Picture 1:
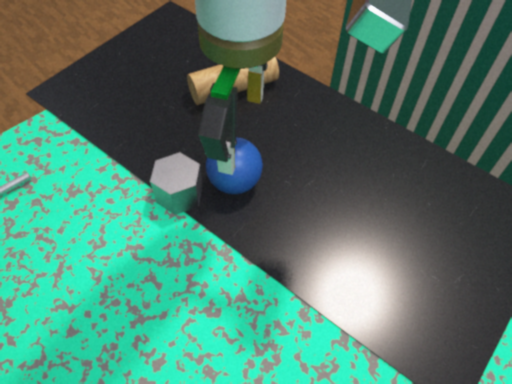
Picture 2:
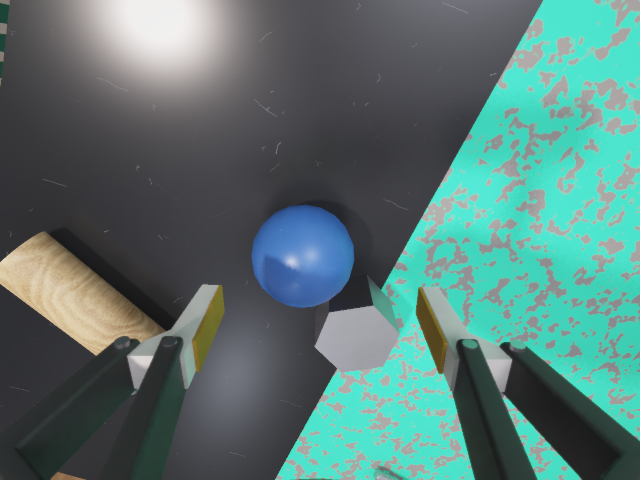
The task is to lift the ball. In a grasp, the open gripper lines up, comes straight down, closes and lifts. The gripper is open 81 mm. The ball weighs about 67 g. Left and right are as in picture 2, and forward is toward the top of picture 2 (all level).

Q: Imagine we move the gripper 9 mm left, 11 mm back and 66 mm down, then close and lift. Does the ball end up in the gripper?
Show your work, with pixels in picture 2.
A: Open fingertips: (235, 256) and (374, 257)
Their height above the table: 32 mm
Way in: clear.
The fingers overlap it by 28 mm from their tips.
Width at the pads: 59 mm
Once gripped, the pads press on it about 10° from head-on.
Weight: about 67 g
Center of mass: (303, 255), 1 mm horizontally from the middle of where it's gripped
The pads can hold that.
Answer: Yes.

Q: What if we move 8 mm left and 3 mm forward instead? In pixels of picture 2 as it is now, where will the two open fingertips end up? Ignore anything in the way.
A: (202, 292) and (397, 294)

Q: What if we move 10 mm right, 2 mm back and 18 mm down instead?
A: (255, 281) and (430, 283)

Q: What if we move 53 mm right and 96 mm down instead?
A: (339, 220) and (465, 221)

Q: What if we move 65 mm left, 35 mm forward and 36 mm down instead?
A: (96, 193) and (269, 195)
